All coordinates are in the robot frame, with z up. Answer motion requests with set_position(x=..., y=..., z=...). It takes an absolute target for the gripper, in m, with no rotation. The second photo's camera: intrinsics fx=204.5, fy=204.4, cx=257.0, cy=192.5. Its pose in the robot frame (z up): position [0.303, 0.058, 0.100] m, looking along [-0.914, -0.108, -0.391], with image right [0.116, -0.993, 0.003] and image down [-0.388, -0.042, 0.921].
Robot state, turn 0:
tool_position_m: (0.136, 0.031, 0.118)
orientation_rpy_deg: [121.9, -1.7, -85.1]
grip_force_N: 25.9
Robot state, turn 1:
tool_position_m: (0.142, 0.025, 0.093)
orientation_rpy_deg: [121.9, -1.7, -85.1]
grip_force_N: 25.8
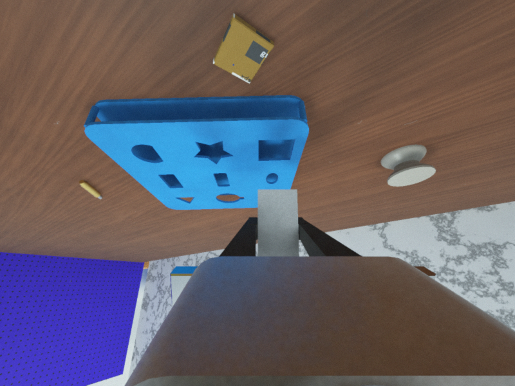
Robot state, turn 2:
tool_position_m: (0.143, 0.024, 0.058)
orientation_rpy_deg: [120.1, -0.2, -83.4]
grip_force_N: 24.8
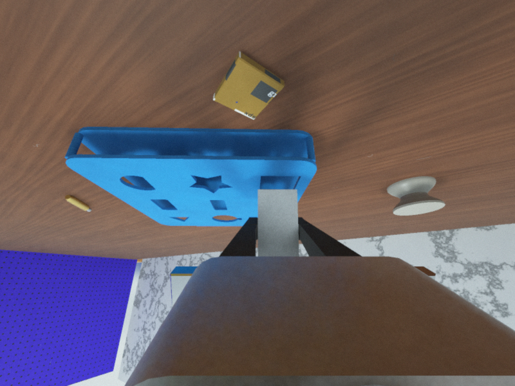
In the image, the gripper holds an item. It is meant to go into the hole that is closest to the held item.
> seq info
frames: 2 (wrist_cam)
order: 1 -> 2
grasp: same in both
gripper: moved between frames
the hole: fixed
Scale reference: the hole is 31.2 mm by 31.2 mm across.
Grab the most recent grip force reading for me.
24.8 N

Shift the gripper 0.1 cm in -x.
set_position(x=0.142, y=0.024, z=0.058)

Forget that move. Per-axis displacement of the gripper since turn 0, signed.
(0.007, -0.007, -0.060)
